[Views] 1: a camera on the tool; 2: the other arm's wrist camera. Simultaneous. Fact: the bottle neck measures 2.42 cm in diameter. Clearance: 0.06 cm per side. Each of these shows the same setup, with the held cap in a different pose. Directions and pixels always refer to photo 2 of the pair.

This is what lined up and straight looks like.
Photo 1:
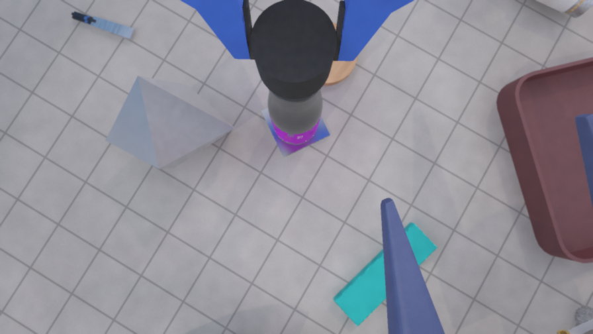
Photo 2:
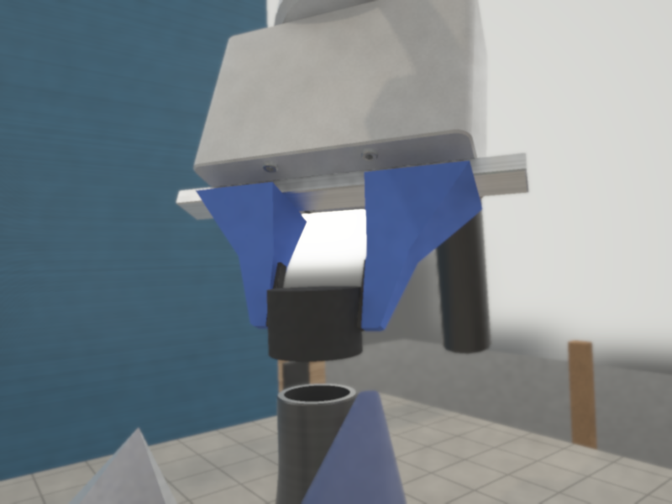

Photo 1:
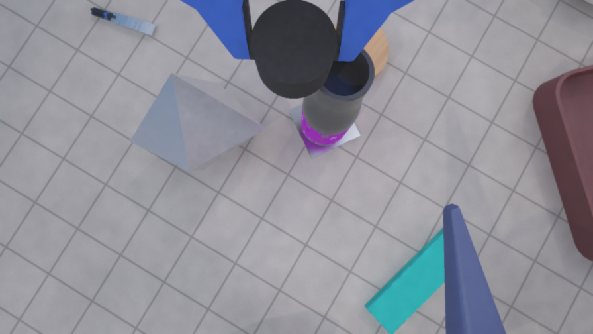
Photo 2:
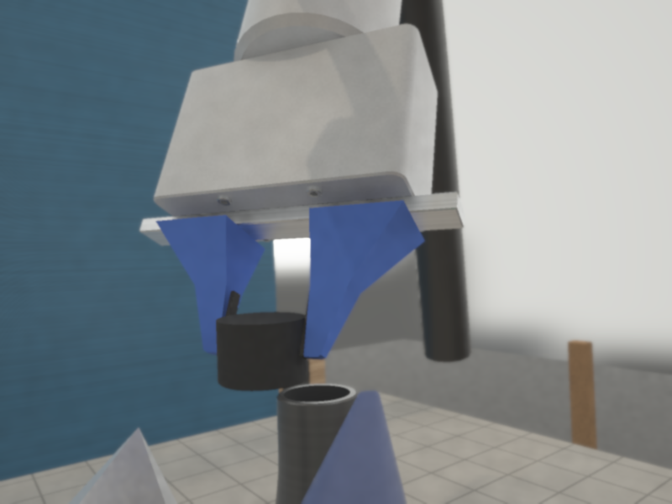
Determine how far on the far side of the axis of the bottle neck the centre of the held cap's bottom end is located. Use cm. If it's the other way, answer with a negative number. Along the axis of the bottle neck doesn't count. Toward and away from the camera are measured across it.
+1.1

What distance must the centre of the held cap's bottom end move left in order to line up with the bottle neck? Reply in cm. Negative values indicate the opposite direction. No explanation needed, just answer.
-1.6

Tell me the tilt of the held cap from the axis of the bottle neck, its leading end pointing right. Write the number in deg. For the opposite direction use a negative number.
0

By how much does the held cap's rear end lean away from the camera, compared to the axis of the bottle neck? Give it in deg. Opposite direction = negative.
-2

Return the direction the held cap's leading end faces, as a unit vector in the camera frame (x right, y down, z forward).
[0.03, 1.00, 0.02]

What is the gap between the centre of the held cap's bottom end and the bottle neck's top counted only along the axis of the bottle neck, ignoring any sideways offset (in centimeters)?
0.3 cm

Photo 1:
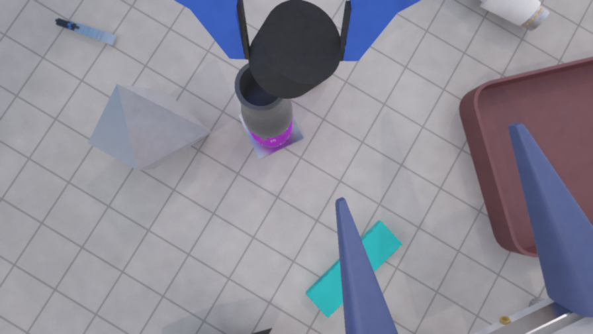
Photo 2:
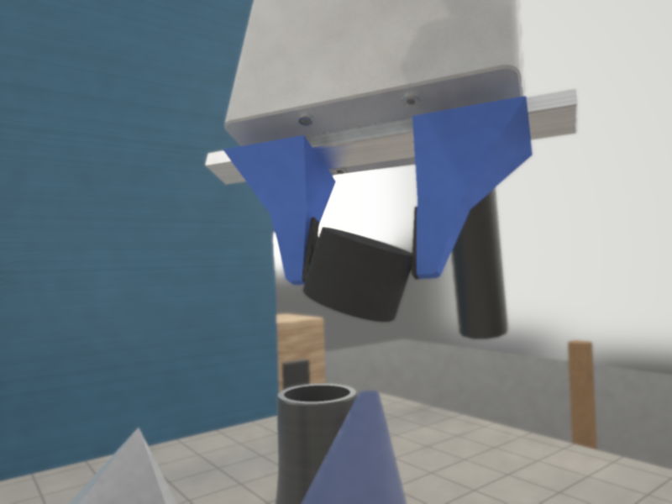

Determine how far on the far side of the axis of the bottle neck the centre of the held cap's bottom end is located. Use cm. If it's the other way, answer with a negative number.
-0.4

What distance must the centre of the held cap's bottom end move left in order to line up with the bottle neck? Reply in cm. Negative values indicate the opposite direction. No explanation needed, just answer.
+1.0

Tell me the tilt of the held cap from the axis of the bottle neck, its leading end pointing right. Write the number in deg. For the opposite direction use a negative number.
-19

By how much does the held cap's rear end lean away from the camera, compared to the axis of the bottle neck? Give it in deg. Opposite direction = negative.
-9

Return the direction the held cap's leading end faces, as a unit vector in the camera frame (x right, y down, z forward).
[-0.29, 0.95, 0.12]

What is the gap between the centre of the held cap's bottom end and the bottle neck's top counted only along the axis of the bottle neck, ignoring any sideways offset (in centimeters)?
2.6 cm

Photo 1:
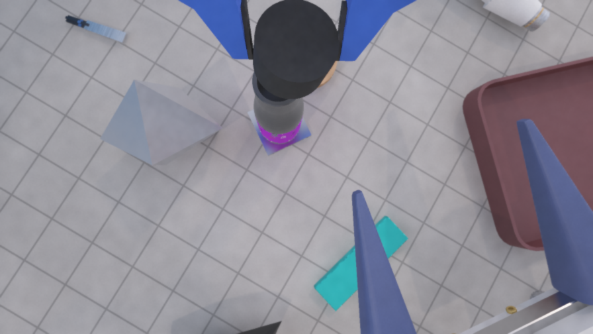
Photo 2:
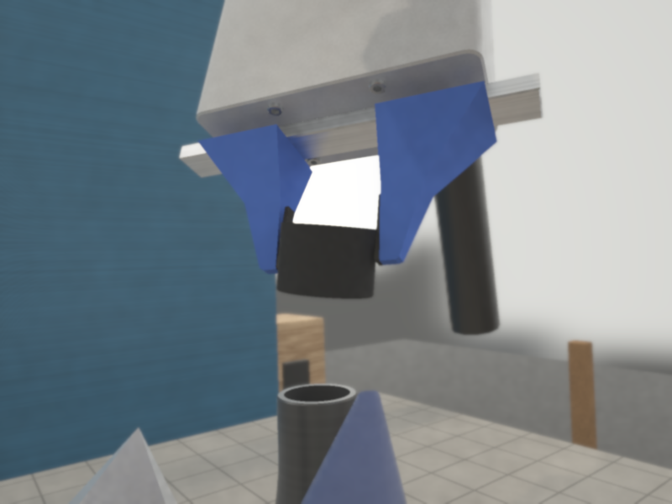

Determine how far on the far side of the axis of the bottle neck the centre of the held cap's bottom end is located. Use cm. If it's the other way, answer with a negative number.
-0.5

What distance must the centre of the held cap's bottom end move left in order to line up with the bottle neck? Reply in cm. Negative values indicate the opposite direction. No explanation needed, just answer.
+0.3

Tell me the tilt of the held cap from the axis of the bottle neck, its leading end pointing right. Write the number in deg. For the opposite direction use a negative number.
-6

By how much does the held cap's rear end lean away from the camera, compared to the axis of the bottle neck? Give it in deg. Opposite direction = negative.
-3

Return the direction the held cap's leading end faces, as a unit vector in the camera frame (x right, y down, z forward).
[-0.07, 1.00, 0.02]

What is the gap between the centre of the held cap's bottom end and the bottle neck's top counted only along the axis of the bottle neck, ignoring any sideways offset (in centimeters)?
3.0 cm

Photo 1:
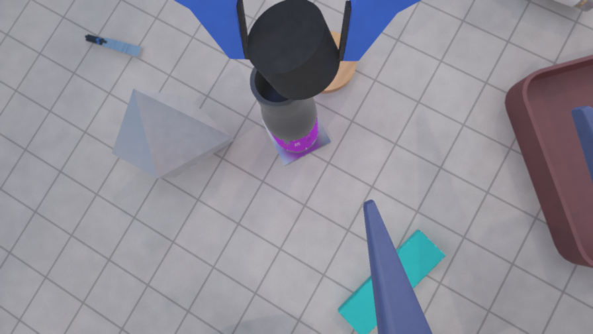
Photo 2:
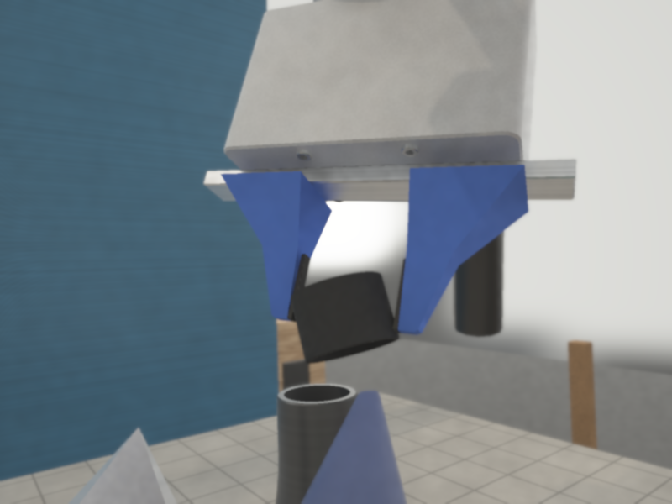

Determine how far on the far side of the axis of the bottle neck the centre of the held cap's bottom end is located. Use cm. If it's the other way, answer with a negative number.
-0.5

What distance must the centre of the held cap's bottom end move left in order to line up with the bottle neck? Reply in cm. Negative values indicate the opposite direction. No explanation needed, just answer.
+1.1

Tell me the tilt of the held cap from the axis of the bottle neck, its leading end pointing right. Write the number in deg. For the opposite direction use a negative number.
+12

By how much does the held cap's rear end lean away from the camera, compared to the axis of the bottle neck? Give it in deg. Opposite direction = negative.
+15

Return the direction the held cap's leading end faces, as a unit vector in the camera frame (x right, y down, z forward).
[0.24, 0.93, -0.28]

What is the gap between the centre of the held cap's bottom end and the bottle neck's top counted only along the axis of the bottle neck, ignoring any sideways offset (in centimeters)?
1.3 cm

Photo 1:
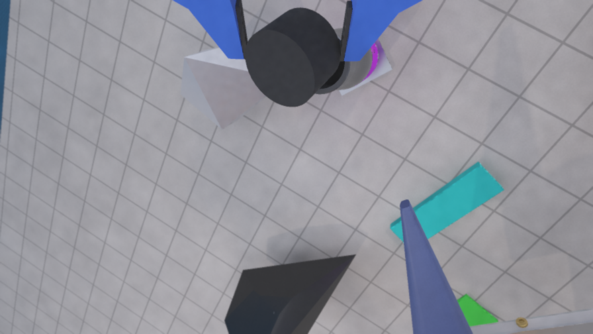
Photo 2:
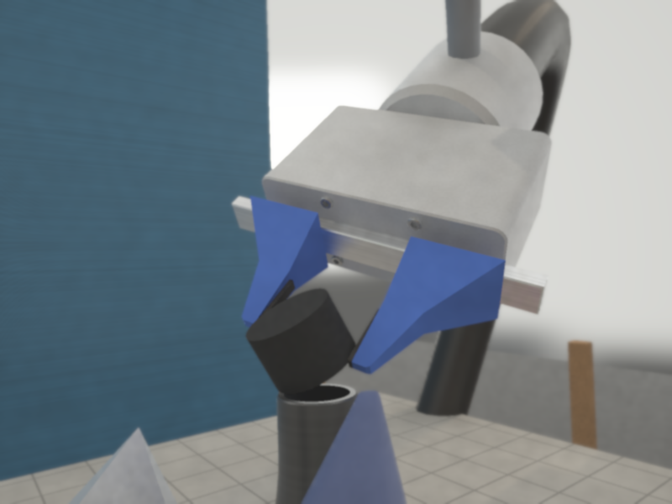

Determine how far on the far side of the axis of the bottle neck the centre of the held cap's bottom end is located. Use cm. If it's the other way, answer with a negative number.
+0.7

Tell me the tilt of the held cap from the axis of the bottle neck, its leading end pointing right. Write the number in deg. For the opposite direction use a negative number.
+26

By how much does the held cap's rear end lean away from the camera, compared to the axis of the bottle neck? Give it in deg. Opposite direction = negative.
-15

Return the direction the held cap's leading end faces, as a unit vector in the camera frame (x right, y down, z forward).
[0.46, 0.86, 0.23]

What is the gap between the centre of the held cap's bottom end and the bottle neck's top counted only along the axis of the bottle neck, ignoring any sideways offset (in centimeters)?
0.7 cm
